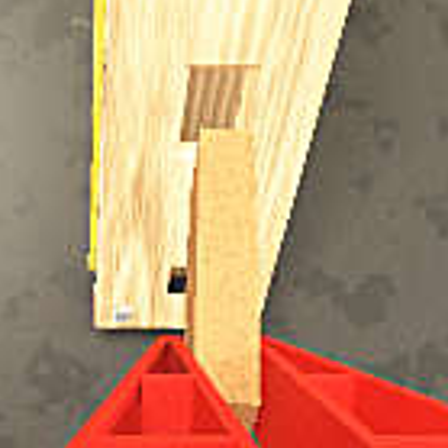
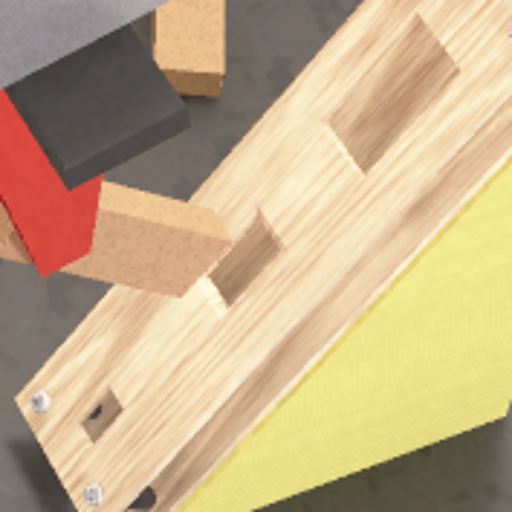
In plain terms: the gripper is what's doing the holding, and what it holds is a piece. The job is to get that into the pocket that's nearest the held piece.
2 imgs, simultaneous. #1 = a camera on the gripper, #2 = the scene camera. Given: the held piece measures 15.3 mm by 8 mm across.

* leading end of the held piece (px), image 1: (220,167)
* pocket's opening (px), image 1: (212,114)
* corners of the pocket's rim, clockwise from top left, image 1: (189,72), (248,73), (232,151), (179,150)
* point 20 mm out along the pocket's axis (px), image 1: (219,207)
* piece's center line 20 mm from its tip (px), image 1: (219,268)
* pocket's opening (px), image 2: (238,262)
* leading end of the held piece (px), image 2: (197,254)
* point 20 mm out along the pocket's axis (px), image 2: (167,250)
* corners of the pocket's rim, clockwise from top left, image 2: (253,214), (277,250), (223,309), (200,274)
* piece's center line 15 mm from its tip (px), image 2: (140,240)
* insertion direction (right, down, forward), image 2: [0.72, 0.16, 0.68]
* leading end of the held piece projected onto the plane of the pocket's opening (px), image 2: (241,261)
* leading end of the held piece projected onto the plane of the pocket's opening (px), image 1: (215,110)
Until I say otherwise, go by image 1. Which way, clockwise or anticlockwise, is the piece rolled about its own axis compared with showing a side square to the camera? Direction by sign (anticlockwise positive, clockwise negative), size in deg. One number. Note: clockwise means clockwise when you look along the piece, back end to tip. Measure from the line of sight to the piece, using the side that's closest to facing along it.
-7
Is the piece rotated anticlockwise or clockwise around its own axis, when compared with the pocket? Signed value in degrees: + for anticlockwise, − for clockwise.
0
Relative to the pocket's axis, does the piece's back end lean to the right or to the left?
left
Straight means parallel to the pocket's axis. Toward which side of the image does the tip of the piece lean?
Right
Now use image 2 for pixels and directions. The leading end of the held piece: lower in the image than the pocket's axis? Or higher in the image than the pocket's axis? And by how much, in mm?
0.2 mm higher
